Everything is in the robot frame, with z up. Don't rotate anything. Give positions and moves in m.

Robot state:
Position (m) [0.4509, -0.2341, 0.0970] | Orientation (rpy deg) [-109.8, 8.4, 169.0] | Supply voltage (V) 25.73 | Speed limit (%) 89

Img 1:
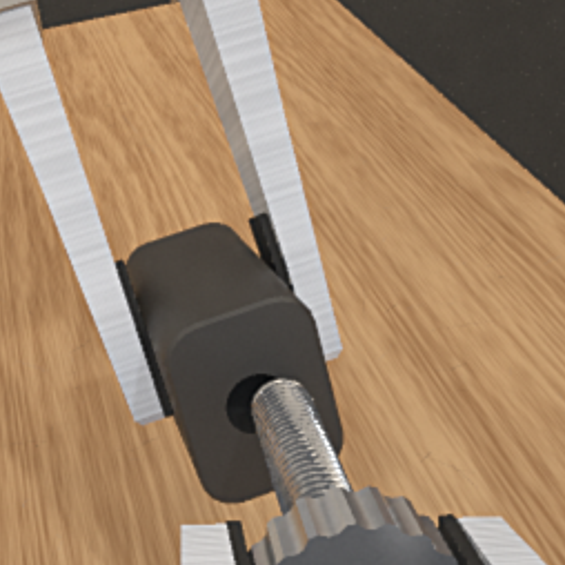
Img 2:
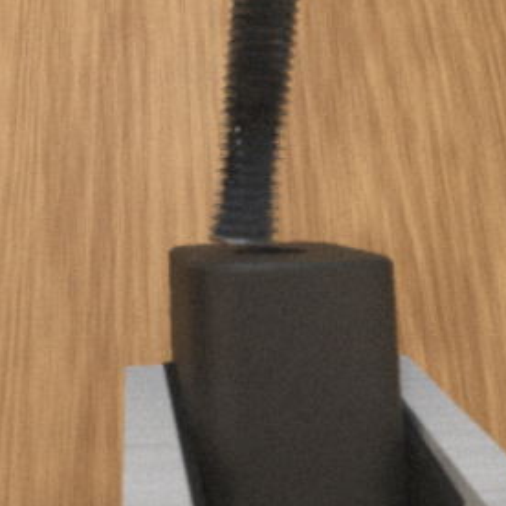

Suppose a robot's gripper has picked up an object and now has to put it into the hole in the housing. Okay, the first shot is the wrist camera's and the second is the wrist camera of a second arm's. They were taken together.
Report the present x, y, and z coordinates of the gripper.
[0.4509, -0.2341, 0.0970]
